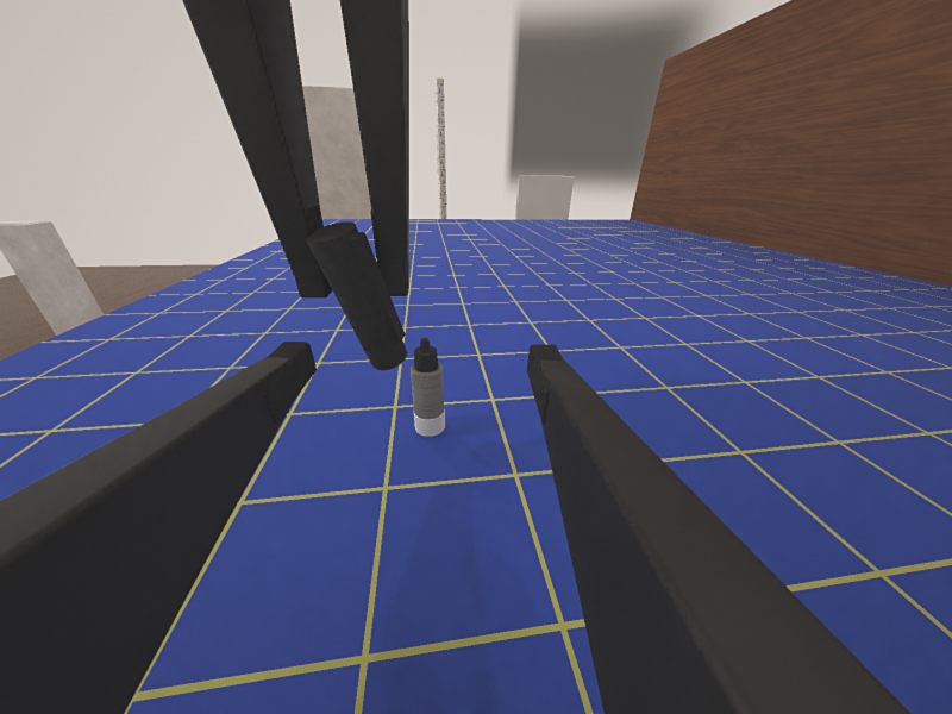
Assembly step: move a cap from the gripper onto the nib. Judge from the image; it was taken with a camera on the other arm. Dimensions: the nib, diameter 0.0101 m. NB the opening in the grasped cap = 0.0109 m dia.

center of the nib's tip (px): (424, 339)
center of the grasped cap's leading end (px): (389, 357)
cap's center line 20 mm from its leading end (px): (367, 310)
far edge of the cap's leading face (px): (388, 347)
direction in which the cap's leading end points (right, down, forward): [0.17, 0.73, 0.66]
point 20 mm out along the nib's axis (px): (421, 290)
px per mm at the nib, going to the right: 2.5
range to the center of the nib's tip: 13.3 cm
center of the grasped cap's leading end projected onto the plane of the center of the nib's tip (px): (390, 362)
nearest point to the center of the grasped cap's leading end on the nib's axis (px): (424, 334)

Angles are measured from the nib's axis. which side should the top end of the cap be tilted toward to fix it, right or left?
right

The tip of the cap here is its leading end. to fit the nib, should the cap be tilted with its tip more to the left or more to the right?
left

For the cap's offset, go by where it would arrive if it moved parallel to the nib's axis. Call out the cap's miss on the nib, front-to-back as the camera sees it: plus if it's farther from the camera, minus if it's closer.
-16.8 mm

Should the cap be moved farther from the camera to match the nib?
Yes

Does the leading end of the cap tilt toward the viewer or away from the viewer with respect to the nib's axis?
away

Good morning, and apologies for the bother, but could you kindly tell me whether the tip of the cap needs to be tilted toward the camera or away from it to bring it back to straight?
Toward
